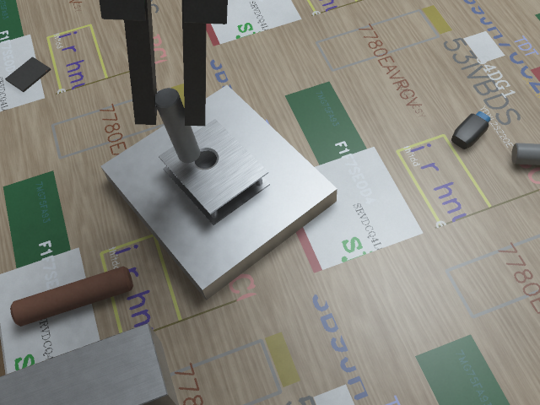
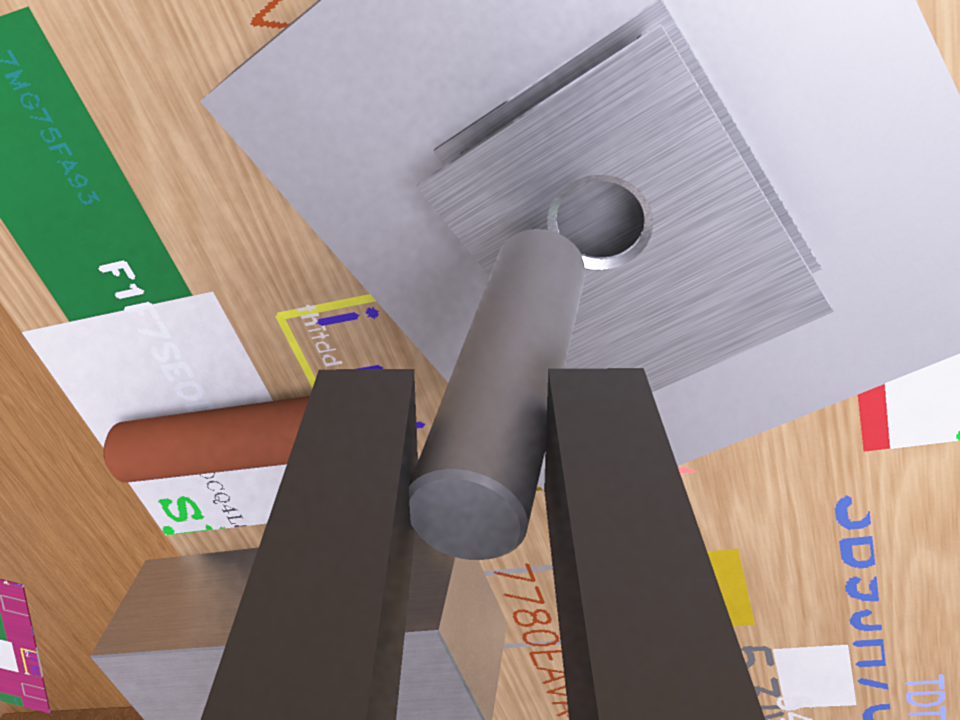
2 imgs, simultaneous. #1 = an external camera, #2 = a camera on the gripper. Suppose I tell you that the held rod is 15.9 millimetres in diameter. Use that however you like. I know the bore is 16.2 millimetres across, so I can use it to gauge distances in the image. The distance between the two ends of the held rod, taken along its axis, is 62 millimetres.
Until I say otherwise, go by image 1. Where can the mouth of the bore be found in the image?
[205, 158]

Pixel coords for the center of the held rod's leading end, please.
[189, 154]

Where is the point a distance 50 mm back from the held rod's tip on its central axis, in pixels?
[171, 109]

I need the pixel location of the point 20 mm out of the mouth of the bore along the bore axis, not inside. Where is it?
[201, 142]

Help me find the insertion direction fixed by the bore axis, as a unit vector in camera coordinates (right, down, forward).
[0.06, 0.51, 0.86]

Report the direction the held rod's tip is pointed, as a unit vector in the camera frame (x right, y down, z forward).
[0.11, 0.50, 0.86]

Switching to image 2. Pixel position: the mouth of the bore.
[599, 223]

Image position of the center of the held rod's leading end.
[541, 266]

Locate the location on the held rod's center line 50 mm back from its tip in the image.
[483, 456]

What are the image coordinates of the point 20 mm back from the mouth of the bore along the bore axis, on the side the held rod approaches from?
[594, 280]

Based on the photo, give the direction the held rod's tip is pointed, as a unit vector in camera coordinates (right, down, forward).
[0.21, -0.59, 0.78]

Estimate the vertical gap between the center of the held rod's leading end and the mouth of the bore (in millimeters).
11.4 mm

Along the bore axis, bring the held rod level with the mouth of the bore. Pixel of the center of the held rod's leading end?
[547, 235]

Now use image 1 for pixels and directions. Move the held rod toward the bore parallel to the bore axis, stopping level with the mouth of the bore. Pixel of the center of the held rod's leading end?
[192, 163]

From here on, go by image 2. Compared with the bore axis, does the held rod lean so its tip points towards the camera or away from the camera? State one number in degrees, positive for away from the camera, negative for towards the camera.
-1

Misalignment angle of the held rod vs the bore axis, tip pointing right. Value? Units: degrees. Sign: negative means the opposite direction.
3

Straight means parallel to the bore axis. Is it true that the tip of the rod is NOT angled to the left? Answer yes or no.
yes

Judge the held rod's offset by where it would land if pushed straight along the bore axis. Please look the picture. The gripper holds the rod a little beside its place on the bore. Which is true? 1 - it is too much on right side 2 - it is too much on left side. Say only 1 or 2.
2

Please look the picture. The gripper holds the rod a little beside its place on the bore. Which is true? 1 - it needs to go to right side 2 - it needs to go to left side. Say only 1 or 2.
1

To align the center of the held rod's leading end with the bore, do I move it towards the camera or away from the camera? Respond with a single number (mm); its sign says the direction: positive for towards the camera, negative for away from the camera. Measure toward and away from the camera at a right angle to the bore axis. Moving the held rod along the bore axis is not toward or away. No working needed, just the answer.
4.0

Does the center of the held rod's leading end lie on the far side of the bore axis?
Yes
